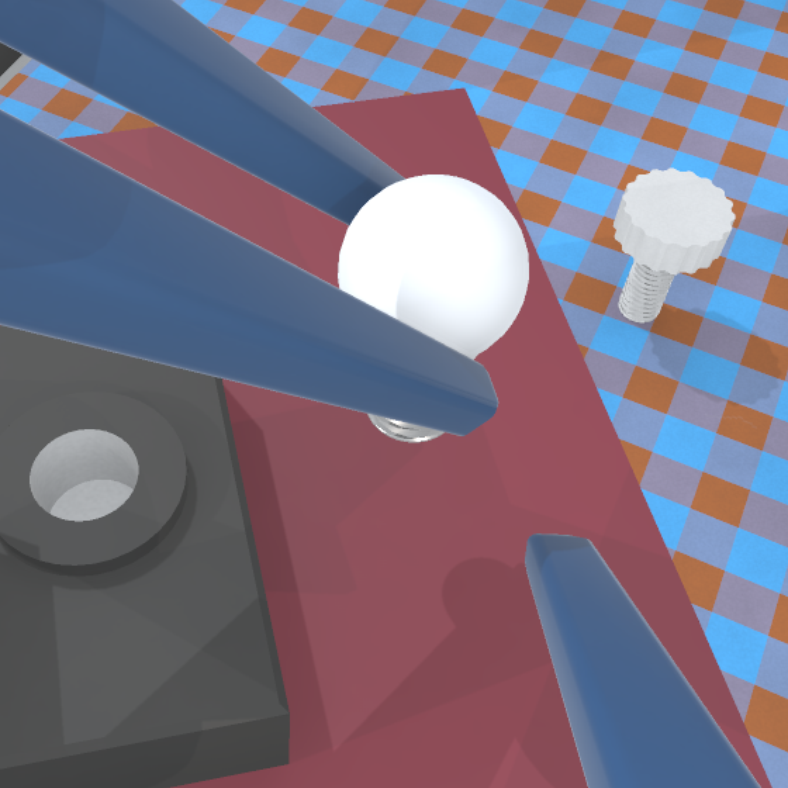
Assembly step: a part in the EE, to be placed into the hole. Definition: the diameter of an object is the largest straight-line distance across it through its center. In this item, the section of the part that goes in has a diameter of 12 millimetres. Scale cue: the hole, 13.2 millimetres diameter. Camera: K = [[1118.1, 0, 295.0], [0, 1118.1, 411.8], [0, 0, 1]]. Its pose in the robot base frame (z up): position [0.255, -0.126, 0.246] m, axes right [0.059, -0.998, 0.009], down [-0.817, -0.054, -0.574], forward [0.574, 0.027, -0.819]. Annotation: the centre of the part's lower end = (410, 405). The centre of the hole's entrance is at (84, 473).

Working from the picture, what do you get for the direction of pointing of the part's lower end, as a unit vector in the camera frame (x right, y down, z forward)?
[-0.01, 0.57, 0.82]
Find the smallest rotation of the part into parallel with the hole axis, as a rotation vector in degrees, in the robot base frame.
[0, 0, 0]
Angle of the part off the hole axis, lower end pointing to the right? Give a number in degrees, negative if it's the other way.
0
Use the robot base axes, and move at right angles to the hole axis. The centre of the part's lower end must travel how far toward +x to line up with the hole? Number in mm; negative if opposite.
-11.7
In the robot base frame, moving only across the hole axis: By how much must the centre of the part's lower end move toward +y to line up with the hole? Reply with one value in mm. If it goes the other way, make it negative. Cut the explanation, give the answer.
+39.6
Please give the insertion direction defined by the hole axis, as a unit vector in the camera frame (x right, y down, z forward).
[-0.01, 0.57, 0.82]
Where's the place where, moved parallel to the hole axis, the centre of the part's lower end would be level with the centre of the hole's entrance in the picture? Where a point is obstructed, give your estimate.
(409, 413)
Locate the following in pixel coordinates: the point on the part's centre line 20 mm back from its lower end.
(427, 301)
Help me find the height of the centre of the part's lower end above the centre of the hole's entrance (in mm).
1.6
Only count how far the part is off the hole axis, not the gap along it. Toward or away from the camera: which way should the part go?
Toward the camera
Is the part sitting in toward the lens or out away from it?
out
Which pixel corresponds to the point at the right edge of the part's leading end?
(456, 403)
